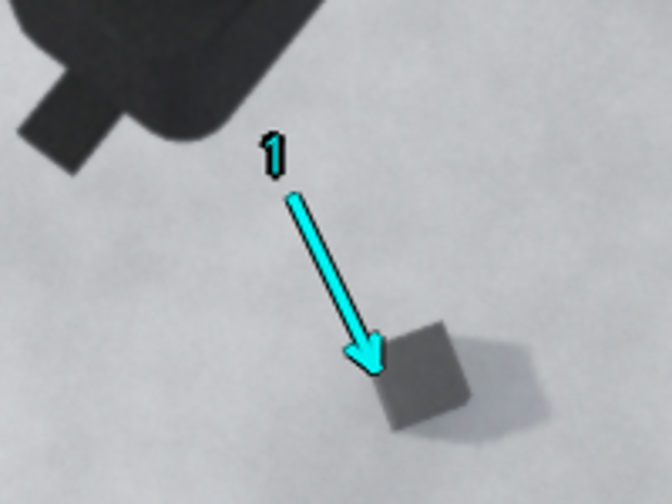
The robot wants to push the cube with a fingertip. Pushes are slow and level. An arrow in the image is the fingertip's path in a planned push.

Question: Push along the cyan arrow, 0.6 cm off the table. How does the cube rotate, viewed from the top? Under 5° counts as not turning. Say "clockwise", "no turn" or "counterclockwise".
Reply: counterclockwise
